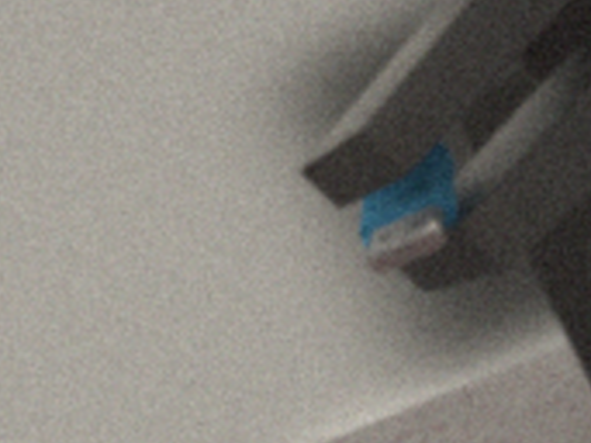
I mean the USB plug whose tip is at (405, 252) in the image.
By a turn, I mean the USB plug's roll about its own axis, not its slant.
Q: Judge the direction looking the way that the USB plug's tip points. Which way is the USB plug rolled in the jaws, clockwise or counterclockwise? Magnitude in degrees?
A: 16° counterclockwise
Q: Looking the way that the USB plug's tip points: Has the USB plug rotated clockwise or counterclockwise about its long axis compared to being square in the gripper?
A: Counterclockwise
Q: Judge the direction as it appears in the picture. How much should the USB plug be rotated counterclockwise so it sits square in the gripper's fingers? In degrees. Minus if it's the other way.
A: 16
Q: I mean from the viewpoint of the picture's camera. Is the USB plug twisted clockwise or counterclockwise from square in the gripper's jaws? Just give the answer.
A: Clockwise
